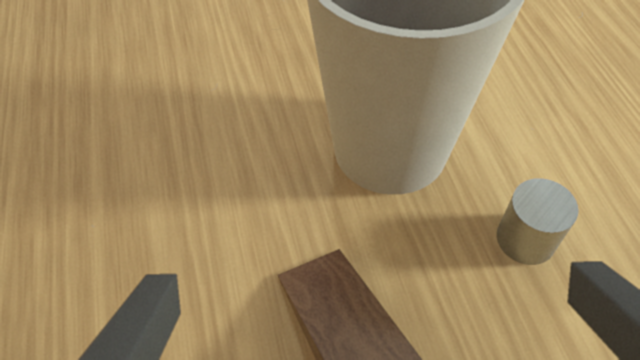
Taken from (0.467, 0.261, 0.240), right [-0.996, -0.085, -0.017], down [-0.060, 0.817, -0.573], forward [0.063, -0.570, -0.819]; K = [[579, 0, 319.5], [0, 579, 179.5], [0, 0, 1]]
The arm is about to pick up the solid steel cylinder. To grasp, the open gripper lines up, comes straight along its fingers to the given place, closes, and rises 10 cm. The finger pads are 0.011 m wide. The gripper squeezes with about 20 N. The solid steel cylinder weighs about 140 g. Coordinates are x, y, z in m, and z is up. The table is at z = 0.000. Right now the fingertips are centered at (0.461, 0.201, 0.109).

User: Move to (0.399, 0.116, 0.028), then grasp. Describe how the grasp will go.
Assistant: It's held firmly, and lifts cleanly.

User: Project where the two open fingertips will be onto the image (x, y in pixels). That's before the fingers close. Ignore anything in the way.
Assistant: (402, 200) and (620, 193)

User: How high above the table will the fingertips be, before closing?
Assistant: 0.028 m
